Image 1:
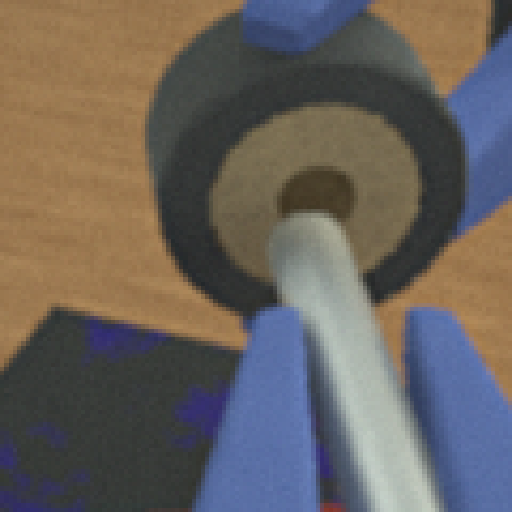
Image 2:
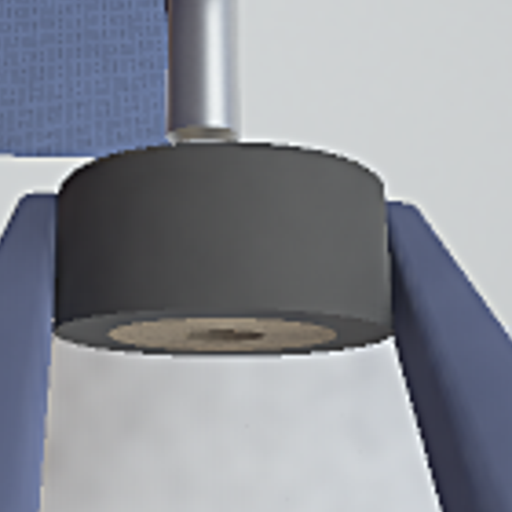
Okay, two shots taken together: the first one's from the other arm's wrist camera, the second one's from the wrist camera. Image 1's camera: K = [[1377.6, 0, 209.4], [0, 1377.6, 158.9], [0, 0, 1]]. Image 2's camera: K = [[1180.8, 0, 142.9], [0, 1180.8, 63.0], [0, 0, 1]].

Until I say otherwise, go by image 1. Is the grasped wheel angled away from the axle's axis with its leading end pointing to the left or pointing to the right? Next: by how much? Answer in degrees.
0°
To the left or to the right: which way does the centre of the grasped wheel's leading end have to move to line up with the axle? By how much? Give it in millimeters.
3.0 mm left
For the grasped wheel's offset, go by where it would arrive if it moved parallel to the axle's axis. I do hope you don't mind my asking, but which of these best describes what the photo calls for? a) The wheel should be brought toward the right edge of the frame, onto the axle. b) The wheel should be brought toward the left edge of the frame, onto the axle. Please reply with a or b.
b
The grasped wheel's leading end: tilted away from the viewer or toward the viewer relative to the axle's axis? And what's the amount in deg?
0°
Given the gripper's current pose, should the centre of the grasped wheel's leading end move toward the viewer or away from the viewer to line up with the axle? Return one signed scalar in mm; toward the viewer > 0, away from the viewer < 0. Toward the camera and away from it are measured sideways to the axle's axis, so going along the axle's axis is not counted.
-0.7
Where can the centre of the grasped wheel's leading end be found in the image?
[316, 200]
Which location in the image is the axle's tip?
[303, 240]
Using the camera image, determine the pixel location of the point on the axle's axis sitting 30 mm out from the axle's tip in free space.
[259, 114]
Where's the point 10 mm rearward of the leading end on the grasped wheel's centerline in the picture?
[300, 157]
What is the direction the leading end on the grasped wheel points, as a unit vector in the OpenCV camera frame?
[0.13, 0.49, -0.86]
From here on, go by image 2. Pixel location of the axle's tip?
[203, 146]
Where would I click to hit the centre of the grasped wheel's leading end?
[220, 186]
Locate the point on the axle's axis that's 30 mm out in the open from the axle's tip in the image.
[204, 414]
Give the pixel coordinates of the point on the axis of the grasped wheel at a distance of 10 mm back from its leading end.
[221, 275]
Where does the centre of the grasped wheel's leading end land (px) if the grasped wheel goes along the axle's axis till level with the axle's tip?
[220, 140]
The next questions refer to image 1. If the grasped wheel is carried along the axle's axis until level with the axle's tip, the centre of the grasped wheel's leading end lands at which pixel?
[326, 226]
